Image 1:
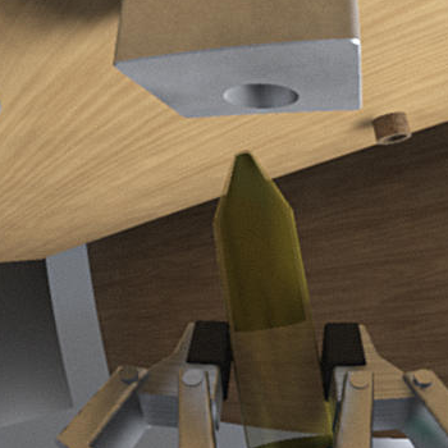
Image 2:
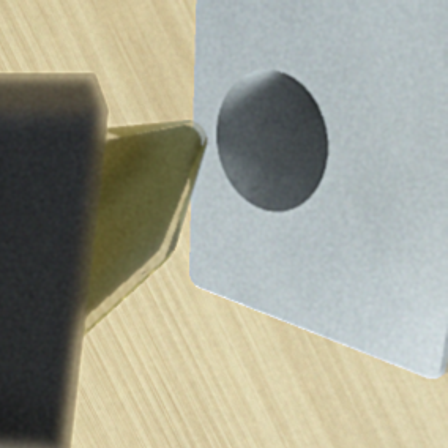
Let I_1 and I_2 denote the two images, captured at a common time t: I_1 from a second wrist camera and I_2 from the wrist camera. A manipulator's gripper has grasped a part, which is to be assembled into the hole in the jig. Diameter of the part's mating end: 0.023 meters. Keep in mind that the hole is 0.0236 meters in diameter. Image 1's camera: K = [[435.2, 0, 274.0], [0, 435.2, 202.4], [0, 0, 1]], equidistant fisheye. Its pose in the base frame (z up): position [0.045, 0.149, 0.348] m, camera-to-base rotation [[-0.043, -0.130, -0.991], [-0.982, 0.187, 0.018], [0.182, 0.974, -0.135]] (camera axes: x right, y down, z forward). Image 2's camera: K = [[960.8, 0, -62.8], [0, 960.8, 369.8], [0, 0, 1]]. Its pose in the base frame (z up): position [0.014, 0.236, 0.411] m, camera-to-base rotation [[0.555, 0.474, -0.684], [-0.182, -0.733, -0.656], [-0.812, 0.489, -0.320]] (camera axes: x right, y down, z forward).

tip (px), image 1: (243,154)
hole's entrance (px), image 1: (261,97)
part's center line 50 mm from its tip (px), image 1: (269,319)
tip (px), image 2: (191,137)
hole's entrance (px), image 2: (269,142)
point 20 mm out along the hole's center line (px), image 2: (179,170)
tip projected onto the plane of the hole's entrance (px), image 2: (275,112)
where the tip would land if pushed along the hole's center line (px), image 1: (244,97)
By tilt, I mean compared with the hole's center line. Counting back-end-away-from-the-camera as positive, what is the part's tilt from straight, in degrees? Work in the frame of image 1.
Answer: -15 degrees
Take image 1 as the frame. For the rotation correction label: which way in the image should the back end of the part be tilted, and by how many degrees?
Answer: Left, 9°
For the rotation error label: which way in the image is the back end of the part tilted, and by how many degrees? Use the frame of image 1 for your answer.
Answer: Right, 9°
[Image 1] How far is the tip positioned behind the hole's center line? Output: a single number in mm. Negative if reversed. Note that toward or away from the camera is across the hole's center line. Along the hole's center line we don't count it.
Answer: +0.4
